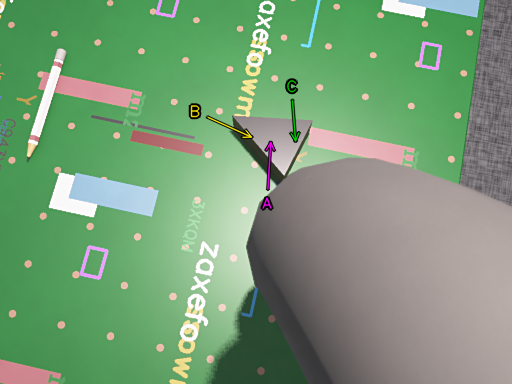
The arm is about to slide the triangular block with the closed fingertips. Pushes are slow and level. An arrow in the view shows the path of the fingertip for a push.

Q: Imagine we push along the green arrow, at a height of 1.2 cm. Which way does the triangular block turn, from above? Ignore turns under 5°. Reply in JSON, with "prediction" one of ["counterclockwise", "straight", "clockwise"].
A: {"prediction": "clockwise"}
